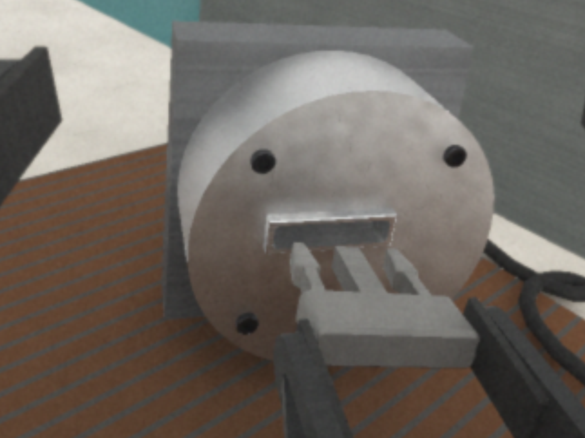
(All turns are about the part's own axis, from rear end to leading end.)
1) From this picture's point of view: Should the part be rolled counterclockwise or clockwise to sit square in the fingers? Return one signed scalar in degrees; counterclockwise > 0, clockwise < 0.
6

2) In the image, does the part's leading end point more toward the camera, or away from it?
Away
